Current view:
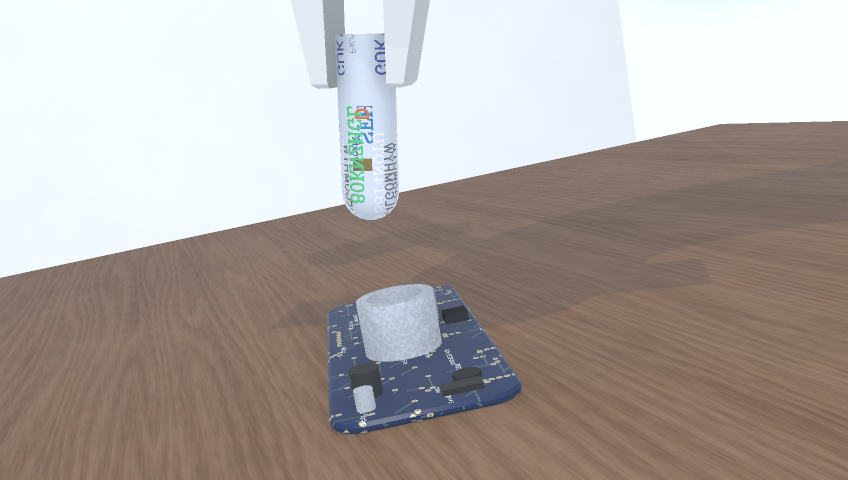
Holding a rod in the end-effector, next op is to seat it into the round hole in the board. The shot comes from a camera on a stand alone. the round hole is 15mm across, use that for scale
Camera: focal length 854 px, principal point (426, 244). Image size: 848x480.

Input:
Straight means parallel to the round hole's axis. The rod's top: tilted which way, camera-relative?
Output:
Toward the camera.
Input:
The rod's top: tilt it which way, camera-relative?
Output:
Away from the camera.
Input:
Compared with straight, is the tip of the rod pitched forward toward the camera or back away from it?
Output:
The tip is pitched back away from the camera.
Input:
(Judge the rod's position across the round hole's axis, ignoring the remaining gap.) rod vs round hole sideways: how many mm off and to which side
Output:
2.1 mm, left
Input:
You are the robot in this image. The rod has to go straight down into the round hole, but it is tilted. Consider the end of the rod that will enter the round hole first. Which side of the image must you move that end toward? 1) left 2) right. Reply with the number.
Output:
2
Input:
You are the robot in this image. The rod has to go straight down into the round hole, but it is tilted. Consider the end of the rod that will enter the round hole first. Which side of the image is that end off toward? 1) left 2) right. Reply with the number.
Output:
1
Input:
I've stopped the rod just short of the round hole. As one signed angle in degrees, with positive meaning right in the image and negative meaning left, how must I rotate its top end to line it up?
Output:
-8°
